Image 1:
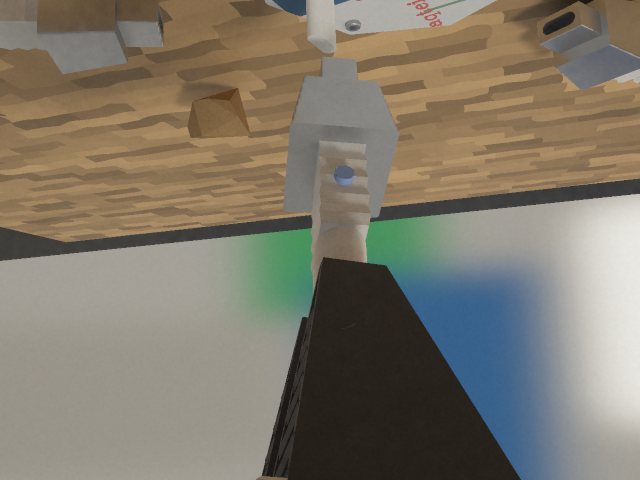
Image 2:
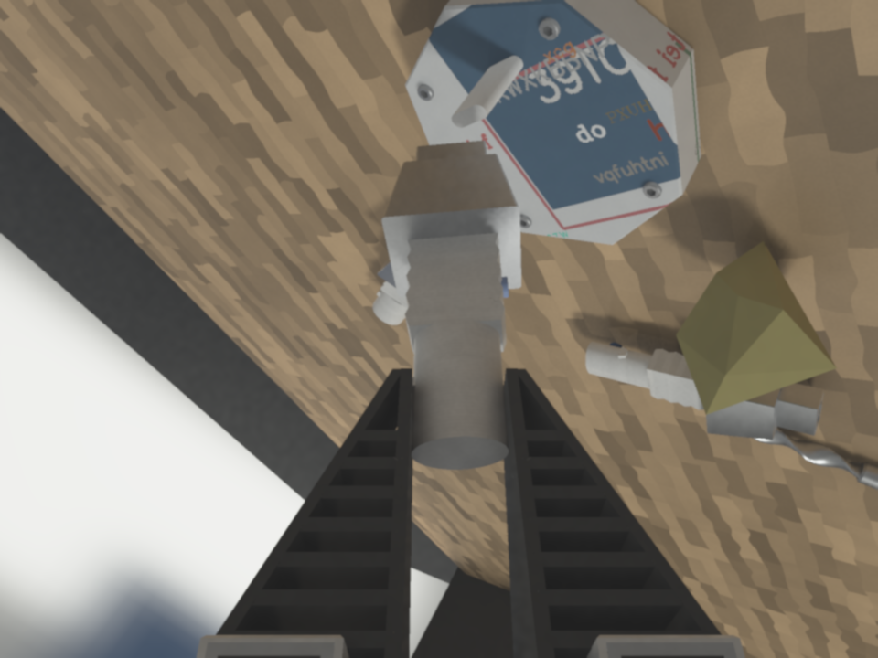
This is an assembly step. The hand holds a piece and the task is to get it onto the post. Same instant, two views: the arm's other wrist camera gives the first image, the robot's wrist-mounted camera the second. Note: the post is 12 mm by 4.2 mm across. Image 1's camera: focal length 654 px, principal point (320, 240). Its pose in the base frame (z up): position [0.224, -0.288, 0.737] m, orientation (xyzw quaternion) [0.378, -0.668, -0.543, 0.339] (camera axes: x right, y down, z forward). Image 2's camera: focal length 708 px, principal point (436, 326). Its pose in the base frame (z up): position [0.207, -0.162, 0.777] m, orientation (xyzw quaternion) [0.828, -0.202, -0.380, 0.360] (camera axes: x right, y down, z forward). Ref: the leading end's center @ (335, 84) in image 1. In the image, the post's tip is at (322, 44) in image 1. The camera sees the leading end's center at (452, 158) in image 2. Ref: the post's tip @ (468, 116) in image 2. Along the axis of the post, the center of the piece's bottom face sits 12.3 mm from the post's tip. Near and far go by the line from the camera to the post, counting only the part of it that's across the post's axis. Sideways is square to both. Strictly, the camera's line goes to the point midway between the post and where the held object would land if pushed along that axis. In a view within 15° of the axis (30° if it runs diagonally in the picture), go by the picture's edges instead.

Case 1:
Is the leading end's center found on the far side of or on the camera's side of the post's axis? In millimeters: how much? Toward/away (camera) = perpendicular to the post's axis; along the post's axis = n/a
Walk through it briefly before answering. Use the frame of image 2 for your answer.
Image 2: leading end at (452, 158), post at (468, 116)
Image 1: leading end at (335, 84), post at (322, 44)
Let g be the gap along the axis, d the offset away from image 2's camera, and s the offset to the right in image 2
s ≈ 2.9 mm
In image 2 it looks 10.2 mm out along the axis: 0.75 g + 0.67 d - 0.01 s = 10.2
In image 1 it looks 3.0 mm across the axis (right is positive): 0.75 d + 0.66 s = 3.0
Solving: g = 12.3 mm, d = 1.4 mm
=> far side, 1.4 mm

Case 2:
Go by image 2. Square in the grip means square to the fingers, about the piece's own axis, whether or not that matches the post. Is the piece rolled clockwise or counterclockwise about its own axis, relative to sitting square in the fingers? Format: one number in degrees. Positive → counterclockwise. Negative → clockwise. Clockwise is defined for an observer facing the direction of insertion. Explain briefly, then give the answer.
Across its leading end, its midline runs from (418, 161) to (486, 155)
Square in the fingers, that would run from (418, 158) to (486, 158)
So it's rolled about 6° counterclockwise
=> 6

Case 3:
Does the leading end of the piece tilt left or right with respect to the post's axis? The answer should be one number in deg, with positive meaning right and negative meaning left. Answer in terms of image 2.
-21

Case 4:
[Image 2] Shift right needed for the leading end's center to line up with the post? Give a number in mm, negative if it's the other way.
-2.9

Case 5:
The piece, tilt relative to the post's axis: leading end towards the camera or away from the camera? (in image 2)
away

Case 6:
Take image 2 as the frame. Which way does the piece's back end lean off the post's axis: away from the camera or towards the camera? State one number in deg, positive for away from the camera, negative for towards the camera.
-22

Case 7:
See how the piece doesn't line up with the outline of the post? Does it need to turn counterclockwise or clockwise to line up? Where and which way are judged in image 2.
counterclockwise

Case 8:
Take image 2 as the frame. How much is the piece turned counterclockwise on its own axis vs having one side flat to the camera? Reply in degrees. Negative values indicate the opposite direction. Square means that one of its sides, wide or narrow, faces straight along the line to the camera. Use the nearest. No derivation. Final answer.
4
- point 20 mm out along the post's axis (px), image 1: (325, 113)
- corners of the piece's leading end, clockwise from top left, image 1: (321, 55), (356, 58), (348, 110), (315, 108)
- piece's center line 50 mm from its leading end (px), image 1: (338, 223)
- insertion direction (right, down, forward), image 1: [-0.04, -0.98, 0.18]
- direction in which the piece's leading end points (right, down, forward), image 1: [0.00, -0.76, 0.65]
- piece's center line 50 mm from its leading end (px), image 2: (456, 308)
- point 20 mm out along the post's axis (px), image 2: (430, 167)
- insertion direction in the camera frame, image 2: [0.48, -0.75, 0.45]
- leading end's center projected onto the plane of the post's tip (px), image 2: (475, 127)
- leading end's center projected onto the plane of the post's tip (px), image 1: (333, 41)

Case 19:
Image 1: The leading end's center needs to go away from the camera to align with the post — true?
yes
